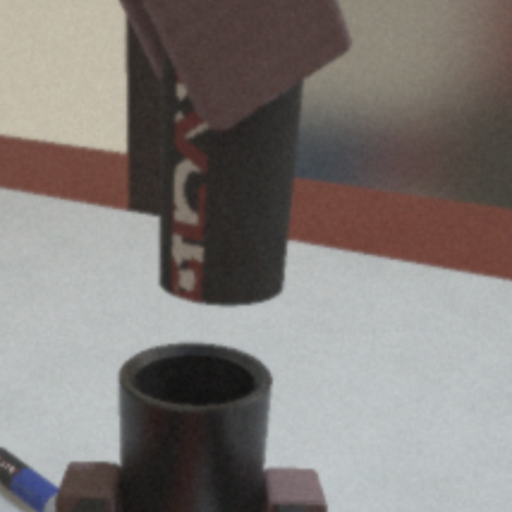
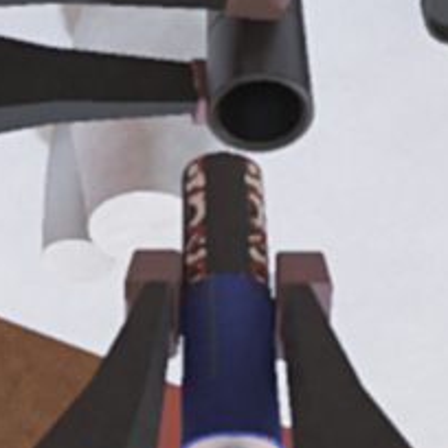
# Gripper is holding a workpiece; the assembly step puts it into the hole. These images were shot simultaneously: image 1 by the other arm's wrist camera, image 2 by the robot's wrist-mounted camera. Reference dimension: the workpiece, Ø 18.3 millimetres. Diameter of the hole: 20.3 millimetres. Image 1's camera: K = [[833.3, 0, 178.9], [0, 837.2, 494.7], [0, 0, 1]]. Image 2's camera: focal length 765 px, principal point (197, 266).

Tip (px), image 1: (220, 285)
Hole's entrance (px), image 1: (195, 373)
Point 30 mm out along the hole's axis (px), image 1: (201, 187)
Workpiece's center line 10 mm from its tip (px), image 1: (224, 216)
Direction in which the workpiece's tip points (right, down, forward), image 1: [-0.03, 0.84, 0.54]
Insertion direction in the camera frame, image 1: [-0.02, 0.83, 0.56]
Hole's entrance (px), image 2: (260, 116)
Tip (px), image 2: (222, 177)
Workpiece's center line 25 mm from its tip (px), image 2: (225, 268)
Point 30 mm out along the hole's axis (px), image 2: (265, 213)
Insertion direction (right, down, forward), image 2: [0.01, -0.81, 0.58]
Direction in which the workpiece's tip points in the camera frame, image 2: [-0.01, -0.82, 0.57]
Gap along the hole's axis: 18.3 mm
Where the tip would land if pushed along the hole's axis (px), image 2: (221, 121)
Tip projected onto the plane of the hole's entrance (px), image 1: (215, 397)
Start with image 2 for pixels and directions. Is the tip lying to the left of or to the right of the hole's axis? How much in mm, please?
9.1 mm left
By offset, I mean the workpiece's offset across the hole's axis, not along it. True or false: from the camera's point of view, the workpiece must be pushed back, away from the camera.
False
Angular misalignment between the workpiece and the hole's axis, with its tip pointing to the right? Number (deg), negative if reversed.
-1
